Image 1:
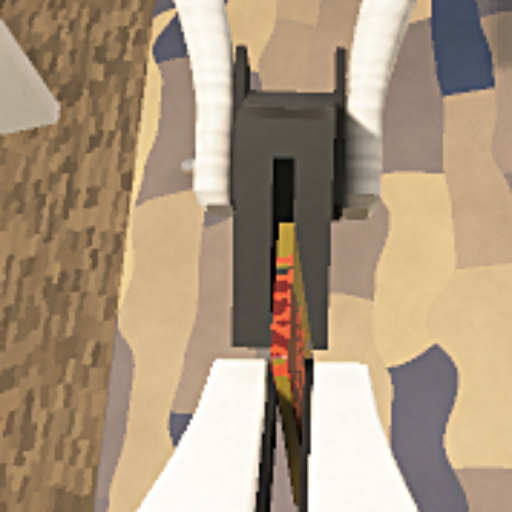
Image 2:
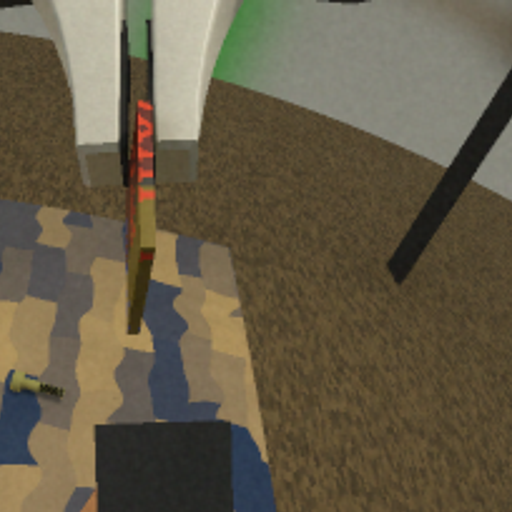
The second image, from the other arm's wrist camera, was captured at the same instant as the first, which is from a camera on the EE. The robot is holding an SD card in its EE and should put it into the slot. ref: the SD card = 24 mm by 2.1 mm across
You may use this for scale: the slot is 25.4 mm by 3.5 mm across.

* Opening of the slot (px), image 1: [282, 236]
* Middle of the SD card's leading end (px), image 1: [297, 293]
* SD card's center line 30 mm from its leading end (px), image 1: [291, 424]
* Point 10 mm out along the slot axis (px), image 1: [279, 250]
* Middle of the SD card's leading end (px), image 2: [139, 296]
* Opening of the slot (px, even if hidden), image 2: [164, 431]
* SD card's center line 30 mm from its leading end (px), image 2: [137, 157]
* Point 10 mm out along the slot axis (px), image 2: [162, 362]
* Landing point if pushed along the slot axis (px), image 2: [143, 433]
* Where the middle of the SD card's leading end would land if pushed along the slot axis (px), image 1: [300, 259]

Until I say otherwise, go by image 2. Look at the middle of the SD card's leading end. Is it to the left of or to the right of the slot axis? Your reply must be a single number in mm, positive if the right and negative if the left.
-3.0

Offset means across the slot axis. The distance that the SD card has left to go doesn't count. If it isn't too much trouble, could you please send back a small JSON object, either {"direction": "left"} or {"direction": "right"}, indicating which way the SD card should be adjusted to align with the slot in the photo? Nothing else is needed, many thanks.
{"direction": "right"}

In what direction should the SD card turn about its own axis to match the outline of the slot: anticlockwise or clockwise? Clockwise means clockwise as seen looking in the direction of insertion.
Clockwise

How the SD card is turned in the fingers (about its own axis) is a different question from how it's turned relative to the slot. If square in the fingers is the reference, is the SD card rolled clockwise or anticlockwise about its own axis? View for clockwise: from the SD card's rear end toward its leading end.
Anticlockwise

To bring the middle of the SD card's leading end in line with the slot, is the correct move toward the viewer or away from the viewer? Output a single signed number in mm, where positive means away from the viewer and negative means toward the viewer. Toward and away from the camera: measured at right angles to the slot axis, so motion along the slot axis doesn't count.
-3.7

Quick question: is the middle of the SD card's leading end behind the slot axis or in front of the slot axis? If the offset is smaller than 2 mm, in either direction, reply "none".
Behind

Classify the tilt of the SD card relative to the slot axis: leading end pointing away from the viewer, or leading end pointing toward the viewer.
Toward

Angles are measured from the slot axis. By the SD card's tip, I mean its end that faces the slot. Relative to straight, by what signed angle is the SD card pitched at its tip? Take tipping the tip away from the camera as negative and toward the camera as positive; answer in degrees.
+19°

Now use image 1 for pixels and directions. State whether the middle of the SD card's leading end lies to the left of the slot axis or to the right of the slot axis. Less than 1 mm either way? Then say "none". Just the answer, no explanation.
Right

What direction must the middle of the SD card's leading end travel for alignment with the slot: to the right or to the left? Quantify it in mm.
Left, 2.9 mm
